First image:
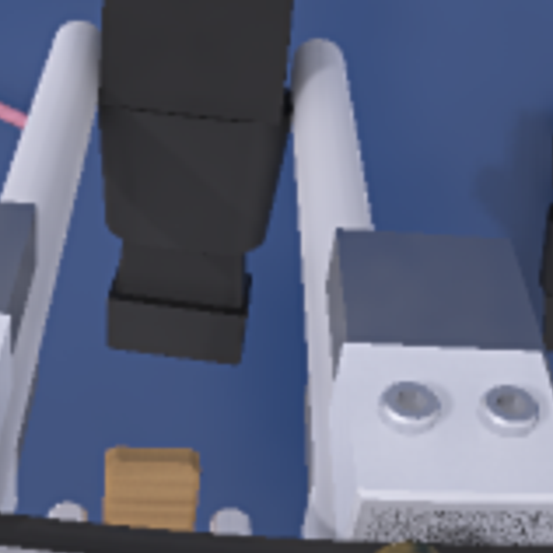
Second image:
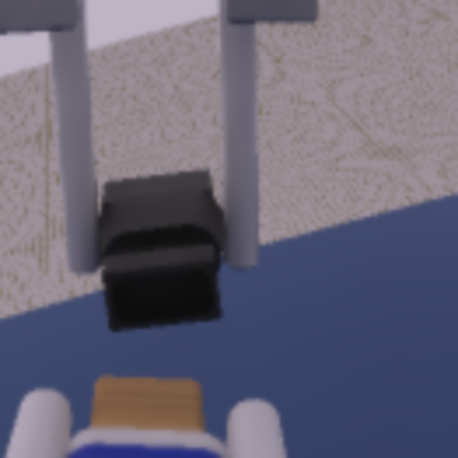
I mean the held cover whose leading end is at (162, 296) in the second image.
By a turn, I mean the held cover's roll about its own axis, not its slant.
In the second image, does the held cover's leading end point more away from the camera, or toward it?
toward
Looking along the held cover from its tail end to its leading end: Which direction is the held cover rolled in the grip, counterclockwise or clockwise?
clockwise
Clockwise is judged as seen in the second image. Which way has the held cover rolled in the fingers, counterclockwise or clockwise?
counterclockwise
